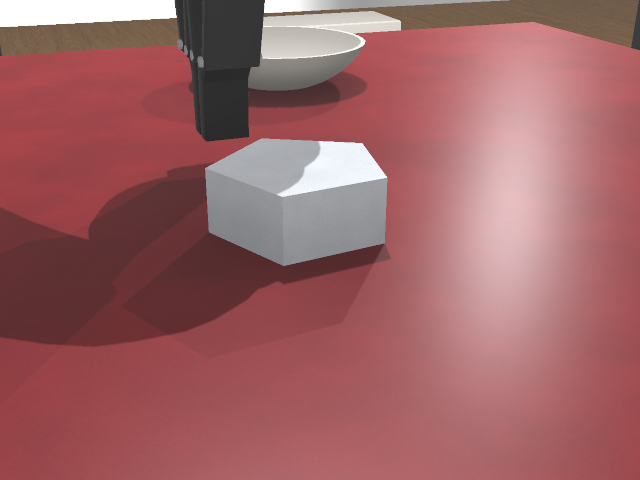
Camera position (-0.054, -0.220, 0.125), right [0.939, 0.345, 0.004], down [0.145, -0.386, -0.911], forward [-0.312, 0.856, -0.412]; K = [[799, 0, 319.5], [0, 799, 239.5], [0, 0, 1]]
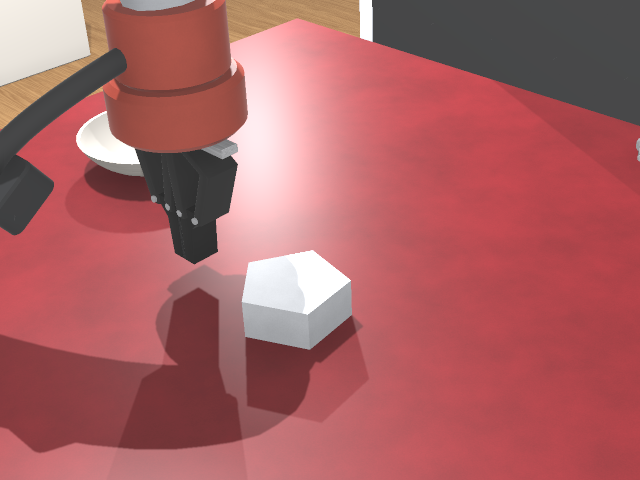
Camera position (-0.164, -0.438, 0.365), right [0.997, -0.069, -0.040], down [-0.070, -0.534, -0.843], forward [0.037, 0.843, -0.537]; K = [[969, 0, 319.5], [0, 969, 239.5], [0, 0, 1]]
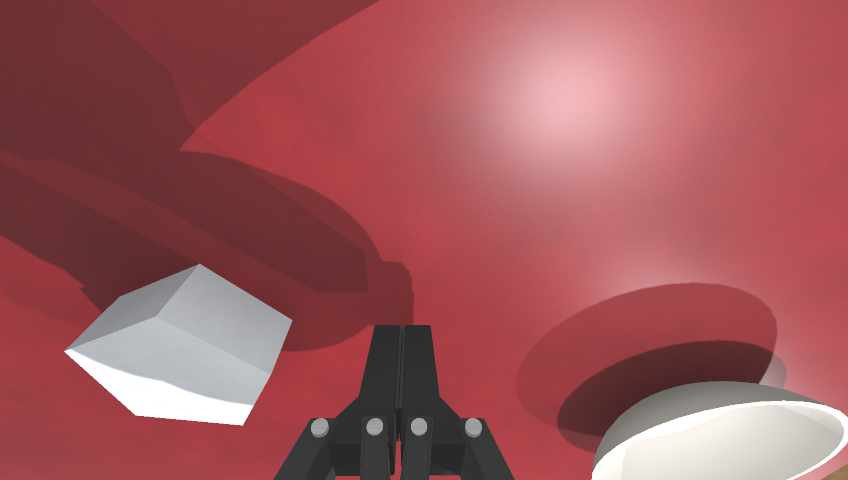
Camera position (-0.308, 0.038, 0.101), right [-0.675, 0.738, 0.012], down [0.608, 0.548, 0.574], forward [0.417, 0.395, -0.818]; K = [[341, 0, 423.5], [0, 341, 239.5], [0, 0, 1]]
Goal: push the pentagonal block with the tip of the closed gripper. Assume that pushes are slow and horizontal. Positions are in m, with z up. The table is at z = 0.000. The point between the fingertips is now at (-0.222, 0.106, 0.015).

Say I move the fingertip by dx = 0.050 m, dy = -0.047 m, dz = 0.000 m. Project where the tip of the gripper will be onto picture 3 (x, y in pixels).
(229, 353)

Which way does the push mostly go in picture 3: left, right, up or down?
left

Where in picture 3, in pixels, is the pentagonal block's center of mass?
(196, 351)

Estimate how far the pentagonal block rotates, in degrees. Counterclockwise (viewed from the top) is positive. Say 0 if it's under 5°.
0
